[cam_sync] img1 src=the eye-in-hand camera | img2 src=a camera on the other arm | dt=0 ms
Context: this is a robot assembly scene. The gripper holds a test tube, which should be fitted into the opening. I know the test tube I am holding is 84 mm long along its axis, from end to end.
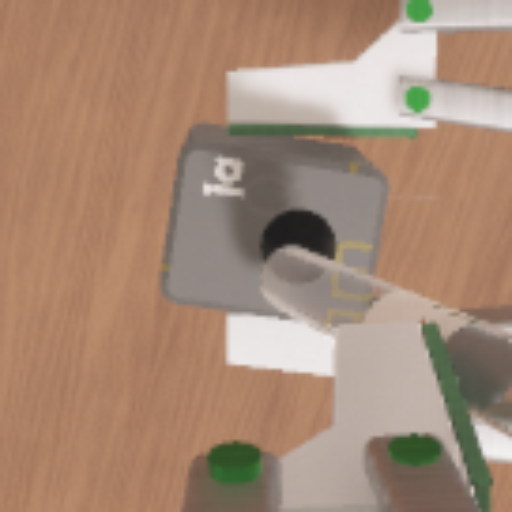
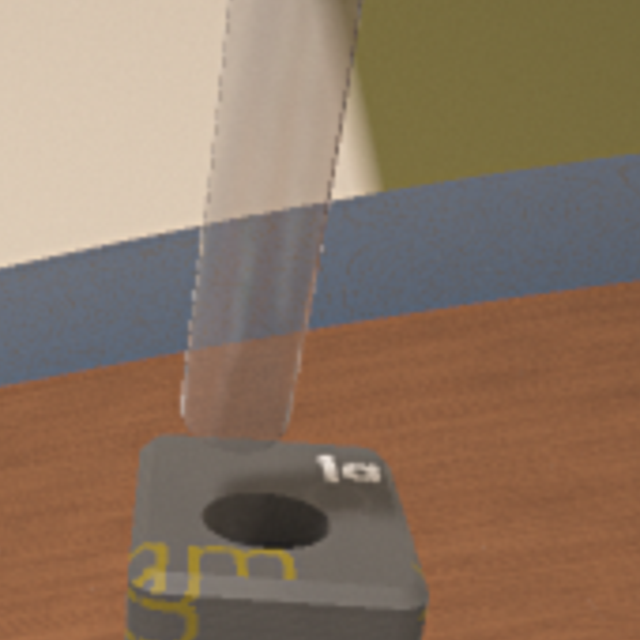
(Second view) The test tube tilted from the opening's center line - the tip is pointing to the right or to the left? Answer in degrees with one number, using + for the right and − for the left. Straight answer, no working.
-5
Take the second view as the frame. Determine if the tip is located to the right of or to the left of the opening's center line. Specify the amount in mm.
Left, 3.7 mm
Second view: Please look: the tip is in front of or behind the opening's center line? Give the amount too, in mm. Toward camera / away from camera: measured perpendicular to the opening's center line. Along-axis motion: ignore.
Behind, 1.2 mm
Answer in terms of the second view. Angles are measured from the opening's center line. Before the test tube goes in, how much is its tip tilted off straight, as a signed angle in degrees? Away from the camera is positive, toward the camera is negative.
+16°
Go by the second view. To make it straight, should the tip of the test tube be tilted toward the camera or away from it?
The tip should be tilted 16° toward the camera.
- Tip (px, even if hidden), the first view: (288, 277)
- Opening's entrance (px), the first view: (298, 246)
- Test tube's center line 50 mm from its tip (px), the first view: (425, 343)
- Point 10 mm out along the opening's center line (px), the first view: (301, 256)
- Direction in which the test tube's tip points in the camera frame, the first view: [-0.33, -0.19, 0.92]
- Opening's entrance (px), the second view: (266, 519)
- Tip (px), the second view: (233, 422)
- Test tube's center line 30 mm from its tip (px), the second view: (279, 118)
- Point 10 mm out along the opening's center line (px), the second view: (275, 418)
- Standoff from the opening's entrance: 8.8 mm
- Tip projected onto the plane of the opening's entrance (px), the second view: (226, 510)
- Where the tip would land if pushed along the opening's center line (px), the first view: (285, 267)
